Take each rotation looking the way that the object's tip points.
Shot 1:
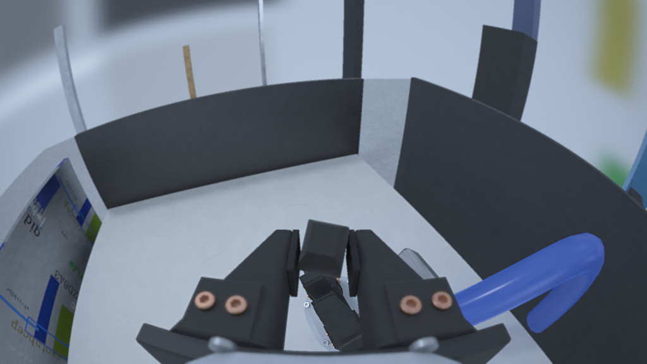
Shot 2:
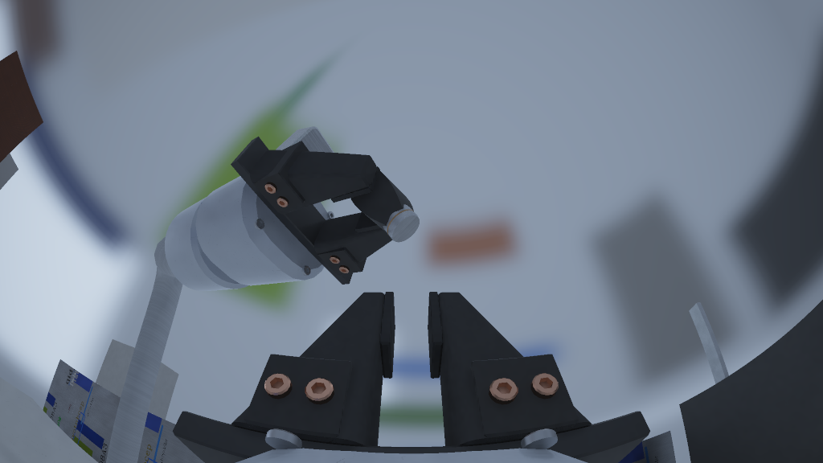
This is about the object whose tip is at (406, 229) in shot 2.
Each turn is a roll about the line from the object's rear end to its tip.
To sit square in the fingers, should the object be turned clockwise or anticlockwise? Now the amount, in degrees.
11.6° anticlockwise
